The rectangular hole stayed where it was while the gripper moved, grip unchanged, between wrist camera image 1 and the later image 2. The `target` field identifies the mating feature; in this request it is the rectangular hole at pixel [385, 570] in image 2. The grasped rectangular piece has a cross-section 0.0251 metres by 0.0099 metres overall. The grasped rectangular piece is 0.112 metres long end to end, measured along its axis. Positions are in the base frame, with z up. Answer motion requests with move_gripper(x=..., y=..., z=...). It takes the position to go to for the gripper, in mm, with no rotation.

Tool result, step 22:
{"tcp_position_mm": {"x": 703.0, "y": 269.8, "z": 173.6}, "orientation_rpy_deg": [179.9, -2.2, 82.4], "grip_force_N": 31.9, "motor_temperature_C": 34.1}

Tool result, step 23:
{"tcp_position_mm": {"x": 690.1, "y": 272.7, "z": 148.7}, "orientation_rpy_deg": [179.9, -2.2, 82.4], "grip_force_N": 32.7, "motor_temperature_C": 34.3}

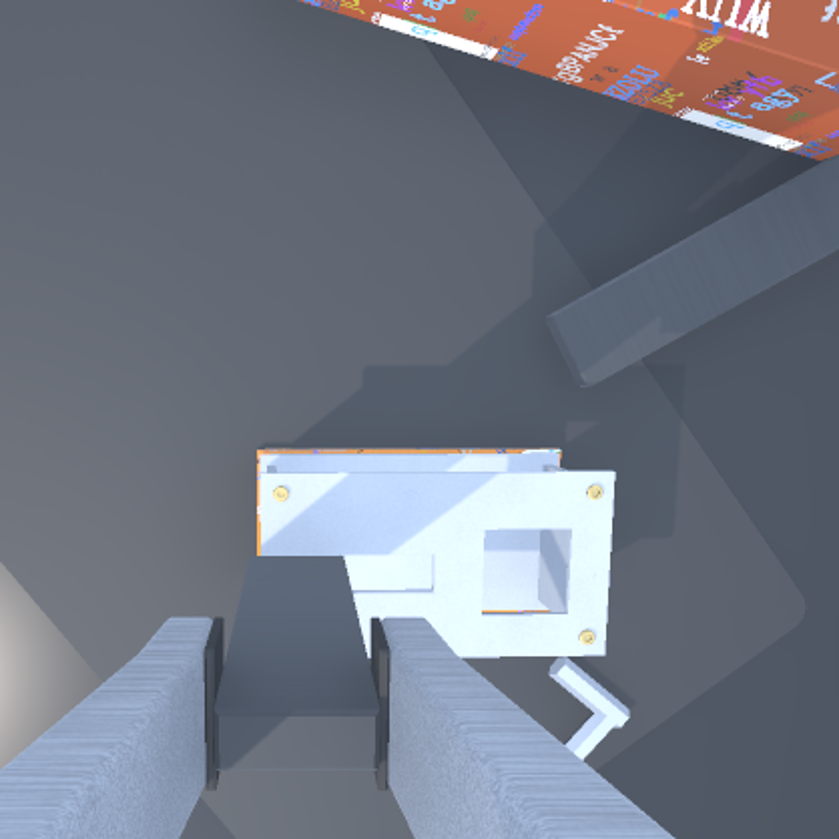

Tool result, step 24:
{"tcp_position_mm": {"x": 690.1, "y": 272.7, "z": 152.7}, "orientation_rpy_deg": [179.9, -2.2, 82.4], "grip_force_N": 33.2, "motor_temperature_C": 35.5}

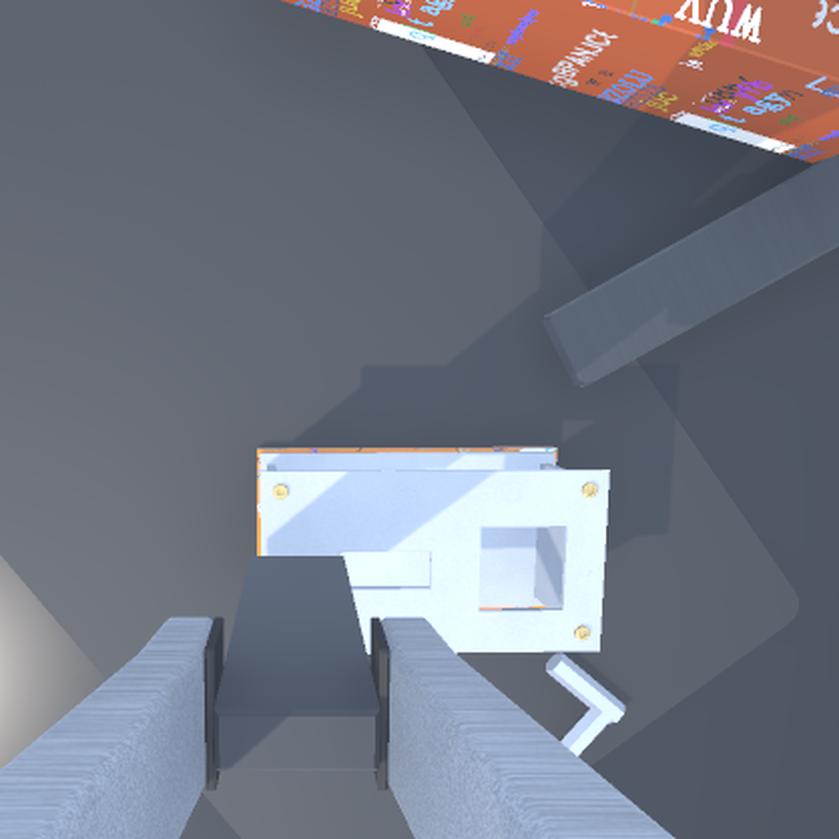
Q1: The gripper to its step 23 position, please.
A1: move_gripper(x=690.1, y=272.7, z=148.7)
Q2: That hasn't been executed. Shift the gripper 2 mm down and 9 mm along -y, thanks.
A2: move_gripper(x=690.1, y=263.7, z=150.7)
